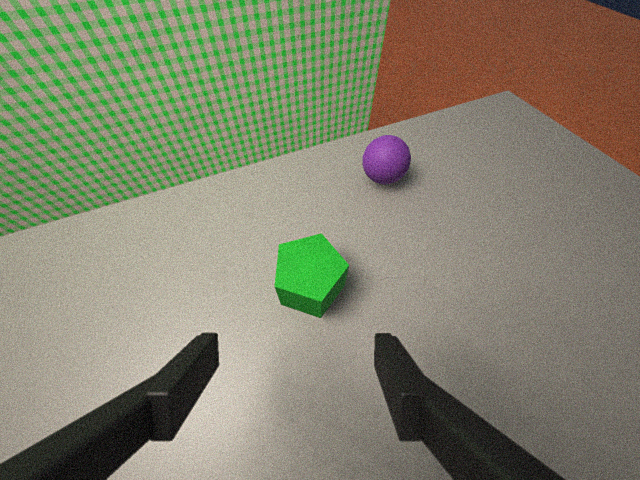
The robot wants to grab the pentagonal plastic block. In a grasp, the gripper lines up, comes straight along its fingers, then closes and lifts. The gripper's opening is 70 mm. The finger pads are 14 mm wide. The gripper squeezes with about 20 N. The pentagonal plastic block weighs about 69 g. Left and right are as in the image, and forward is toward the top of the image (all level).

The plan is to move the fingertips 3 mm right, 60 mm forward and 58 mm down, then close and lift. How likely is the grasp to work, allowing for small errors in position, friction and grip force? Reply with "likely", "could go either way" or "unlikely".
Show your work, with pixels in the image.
Open fingertips: (264, 279) and (356, 279)
Their height above the table: 24 mm
Way in: clear.
The fingers overlap it by 25 mm from their tips.
Width at the pads: 51 mm
Once gripped, the pads press on it about 20° from head-on.
Weight: about 69 g
Center of mass: (309, 275)
The pads can hold that.
Answer: likely

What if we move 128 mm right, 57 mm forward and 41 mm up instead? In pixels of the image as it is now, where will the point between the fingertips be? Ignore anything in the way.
(590, 194)

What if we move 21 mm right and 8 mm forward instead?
(343, 331)
